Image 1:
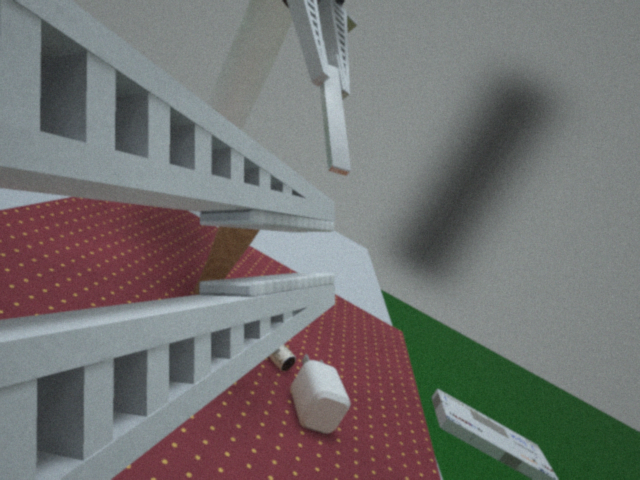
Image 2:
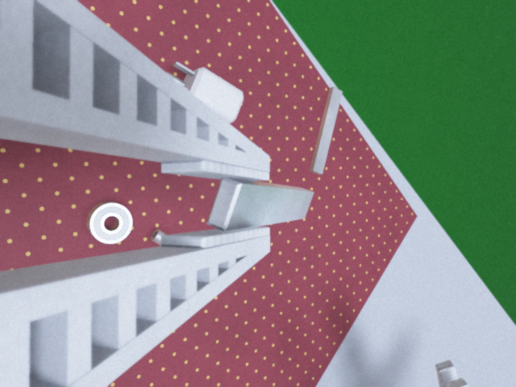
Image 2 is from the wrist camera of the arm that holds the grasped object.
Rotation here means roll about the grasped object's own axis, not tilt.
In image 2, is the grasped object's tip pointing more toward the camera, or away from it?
Away
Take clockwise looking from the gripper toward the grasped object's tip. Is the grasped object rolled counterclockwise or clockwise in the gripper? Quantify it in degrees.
Clockwise, 20 degrees
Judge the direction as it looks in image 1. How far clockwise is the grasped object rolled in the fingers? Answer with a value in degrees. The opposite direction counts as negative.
-20
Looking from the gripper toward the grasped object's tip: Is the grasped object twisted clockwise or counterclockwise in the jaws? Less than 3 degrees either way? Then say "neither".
Clockwise
